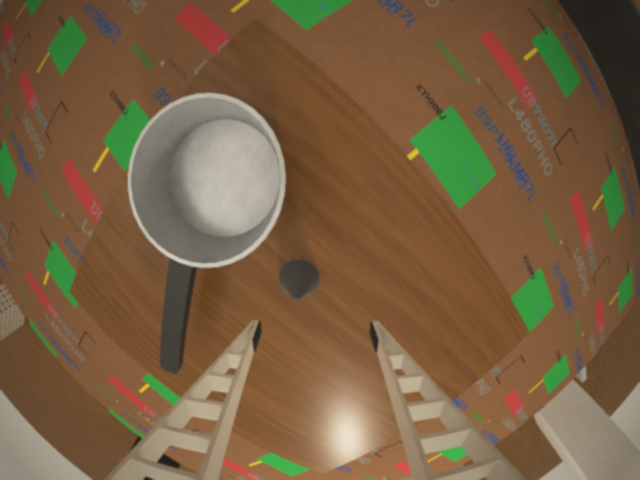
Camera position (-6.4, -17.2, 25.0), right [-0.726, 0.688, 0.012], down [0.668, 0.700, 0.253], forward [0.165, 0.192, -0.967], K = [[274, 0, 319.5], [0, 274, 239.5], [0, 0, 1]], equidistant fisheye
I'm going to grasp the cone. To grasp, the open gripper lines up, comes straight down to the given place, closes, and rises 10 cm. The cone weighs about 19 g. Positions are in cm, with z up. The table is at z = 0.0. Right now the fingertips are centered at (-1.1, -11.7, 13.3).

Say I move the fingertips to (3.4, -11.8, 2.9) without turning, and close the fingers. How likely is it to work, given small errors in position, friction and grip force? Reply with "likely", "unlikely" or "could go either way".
likely

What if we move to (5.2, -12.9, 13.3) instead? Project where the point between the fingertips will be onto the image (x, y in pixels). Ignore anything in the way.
(223, 372)

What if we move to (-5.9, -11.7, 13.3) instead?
(390, 265)

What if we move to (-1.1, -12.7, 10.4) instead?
(303, 290)

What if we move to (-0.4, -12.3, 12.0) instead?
(299, 314)
